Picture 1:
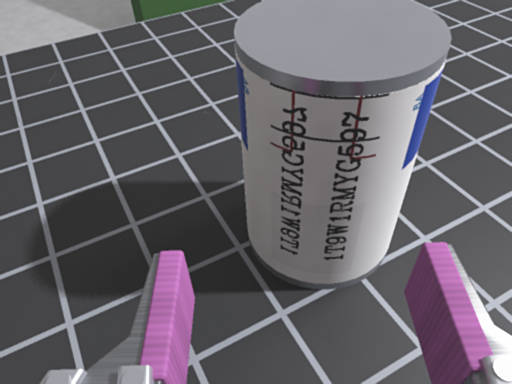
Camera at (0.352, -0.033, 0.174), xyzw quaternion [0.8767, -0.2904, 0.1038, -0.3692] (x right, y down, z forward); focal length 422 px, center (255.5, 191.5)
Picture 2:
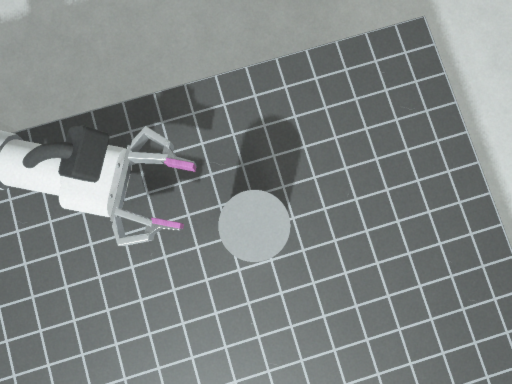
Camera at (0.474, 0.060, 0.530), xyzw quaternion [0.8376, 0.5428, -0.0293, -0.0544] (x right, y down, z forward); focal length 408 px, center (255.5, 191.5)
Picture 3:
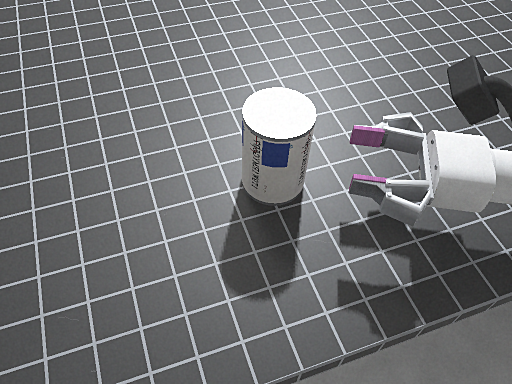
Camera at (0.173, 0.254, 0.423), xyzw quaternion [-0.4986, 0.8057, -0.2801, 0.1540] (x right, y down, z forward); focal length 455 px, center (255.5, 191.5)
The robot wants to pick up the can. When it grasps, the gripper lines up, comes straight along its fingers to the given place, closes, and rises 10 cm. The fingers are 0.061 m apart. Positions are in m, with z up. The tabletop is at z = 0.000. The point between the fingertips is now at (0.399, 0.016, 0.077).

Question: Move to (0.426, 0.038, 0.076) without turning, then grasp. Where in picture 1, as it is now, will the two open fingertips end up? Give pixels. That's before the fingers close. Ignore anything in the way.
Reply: (230, 190) and (414, 183)

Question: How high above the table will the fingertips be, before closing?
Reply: 0.076 m

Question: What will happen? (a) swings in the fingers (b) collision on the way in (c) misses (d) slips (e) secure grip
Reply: c
